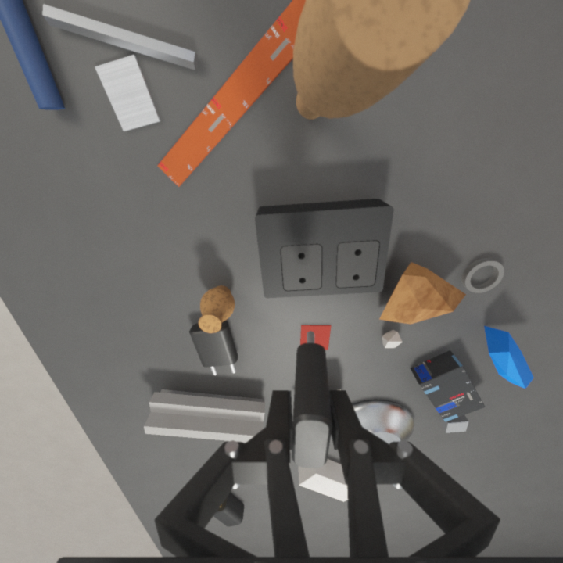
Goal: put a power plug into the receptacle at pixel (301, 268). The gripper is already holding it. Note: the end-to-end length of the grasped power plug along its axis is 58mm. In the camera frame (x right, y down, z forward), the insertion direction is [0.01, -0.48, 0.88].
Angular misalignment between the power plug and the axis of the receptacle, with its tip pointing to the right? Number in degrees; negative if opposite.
4.6

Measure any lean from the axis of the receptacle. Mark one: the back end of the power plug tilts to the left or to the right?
left

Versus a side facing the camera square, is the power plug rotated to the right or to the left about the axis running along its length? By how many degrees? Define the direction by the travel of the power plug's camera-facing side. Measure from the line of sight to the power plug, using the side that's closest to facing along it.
right, 3.3°

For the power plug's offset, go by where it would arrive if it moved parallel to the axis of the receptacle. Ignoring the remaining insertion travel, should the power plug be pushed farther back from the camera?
No.

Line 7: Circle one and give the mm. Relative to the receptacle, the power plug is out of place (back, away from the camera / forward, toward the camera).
Back, away from the camera, 28.6 mm

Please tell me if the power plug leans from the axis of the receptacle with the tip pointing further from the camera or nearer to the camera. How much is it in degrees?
further, 2.0°

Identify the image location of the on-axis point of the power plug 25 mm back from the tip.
(310, 379)

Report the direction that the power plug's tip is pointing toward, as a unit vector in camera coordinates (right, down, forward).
[0.09, -0.46, 0.88]

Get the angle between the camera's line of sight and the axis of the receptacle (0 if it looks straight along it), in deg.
26.2°

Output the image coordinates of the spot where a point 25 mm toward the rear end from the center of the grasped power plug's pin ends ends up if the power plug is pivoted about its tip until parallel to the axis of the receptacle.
(314, 380)

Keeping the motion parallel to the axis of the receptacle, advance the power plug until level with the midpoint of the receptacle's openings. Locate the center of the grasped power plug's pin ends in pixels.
(304, 302)
